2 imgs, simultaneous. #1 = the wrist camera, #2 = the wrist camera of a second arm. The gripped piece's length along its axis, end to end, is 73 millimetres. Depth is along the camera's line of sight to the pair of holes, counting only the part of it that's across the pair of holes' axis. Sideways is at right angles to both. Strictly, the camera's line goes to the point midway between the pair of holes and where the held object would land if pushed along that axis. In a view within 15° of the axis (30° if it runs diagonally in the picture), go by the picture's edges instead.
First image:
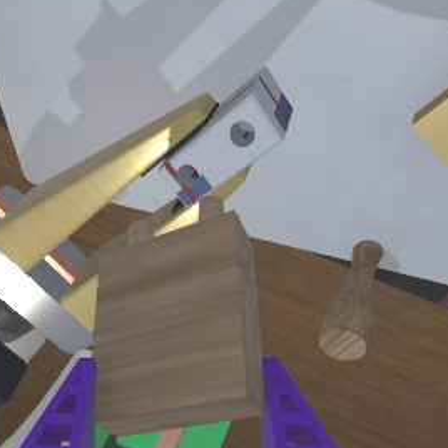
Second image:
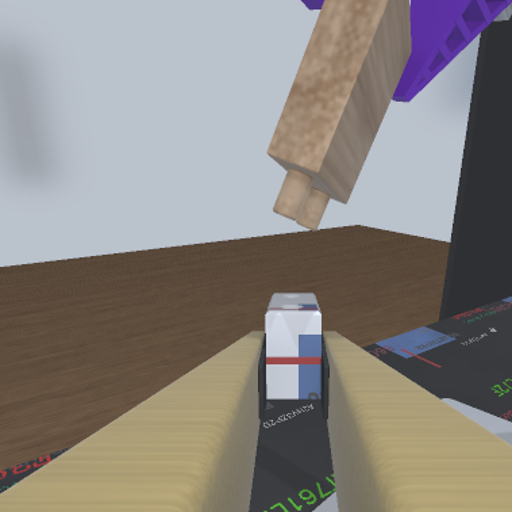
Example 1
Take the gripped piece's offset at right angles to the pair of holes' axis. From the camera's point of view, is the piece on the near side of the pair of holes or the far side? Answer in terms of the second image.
The near side.
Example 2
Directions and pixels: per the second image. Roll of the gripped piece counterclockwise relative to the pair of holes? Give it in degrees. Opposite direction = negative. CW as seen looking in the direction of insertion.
-18.3
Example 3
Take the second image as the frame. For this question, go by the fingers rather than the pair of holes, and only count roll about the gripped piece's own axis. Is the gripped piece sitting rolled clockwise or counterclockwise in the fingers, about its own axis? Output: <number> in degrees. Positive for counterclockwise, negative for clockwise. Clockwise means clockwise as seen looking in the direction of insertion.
26.3
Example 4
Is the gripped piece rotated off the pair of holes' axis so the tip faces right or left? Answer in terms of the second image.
Left
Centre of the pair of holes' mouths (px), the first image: x=213, y=156
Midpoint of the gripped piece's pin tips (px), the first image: x=175, y=215
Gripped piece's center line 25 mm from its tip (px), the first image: x=174, y=275
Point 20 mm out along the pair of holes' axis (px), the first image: x=200, y=182
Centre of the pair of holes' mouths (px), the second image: x=290, y=301
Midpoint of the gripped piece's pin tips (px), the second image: x=295, y=222
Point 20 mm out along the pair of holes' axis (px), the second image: x=290, y=248
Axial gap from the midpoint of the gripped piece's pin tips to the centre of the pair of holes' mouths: 29.1 mm
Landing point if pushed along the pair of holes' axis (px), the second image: x=295, y=305
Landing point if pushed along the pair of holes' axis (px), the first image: x=196, y=176
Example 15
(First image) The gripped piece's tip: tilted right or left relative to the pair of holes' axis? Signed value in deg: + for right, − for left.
-20.7
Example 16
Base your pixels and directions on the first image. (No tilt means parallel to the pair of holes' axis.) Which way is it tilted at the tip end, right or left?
left
